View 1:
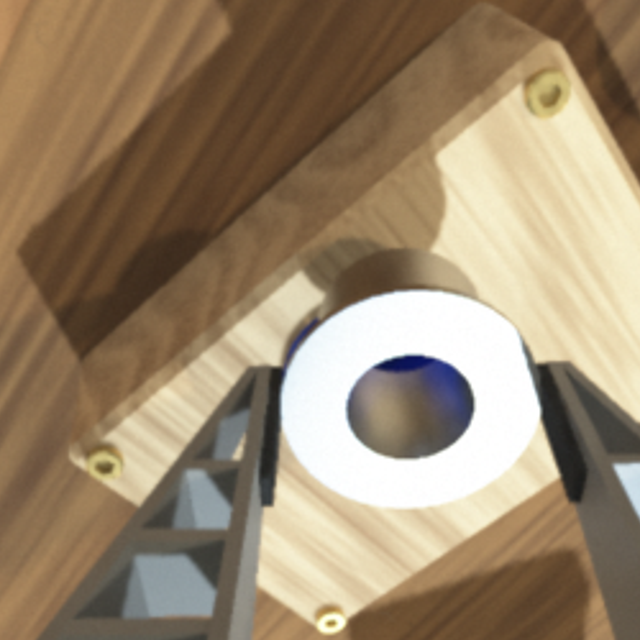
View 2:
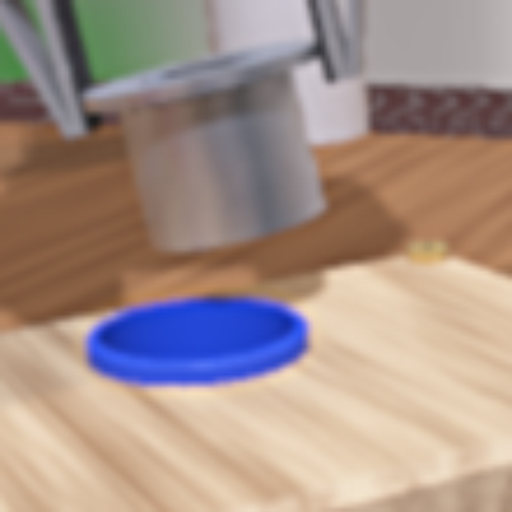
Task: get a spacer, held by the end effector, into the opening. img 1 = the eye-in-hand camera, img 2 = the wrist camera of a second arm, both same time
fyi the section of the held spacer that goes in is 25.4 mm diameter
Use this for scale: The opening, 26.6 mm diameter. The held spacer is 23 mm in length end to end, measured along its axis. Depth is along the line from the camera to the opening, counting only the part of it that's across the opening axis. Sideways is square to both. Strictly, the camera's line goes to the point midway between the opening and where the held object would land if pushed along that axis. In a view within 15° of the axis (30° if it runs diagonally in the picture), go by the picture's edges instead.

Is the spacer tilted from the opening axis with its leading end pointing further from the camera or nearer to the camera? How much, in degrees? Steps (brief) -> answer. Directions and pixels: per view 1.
Leading end at [399, 325]
20 mm back along its center line: [408, 397]
If it were straight, that would be at [433, 396]
The difference has a component of 7.4 px nearer to the camera
At about 5.87 px/mm, that's 7.4 / 5.87 = 1.3 mm
Its rear end leans asin(1.3 / 20) = 4° that way, so its leading end points further from the camera
Final answer: 4° further

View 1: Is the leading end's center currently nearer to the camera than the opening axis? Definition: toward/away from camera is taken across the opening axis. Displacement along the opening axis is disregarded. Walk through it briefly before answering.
View 1: leading end at [399, 325], opening at [369, 383]
View 2: leading end at [237, 224], opening at [196, 328]
Let g be the gap along the axis, d the offset away from view 1's camera, and s the offset to the right in view 1
s ≈ 8.2 mm
In view 1 it looks -6.7 mm out along the axis: 0.57 g + 0.82 d - 0.04 s = -6.7
In view 2 it looks 14.4 mm out along the axis: 0.95 g - 0.3 d + 0.02 s = 14.4
Solving: g = 10.3 mm, d = -14.9 mm
Final answer: Yes

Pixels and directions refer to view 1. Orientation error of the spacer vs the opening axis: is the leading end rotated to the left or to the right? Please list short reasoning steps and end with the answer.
Leading end at [399, 325]
20 mm back along its center line: [408, 397]
If it were straight, that would be at [433, 396]
The difference has a component of 22.9 px to the left
At about 7.43 px/mm, that's 22.9 / 7.43 = 3.1 mm
Its rear end leans asin(3.1 / 20) = 9° that way, so its leading end points to the right
Final answer: Right

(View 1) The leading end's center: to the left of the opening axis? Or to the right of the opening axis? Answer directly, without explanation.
Right
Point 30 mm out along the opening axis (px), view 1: [409, 491]
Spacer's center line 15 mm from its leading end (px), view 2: [213, 122]
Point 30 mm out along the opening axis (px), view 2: [180, 107]
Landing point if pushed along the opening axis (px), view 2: [242, 292]
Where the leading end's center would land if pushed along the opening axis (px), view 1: [385, 295]
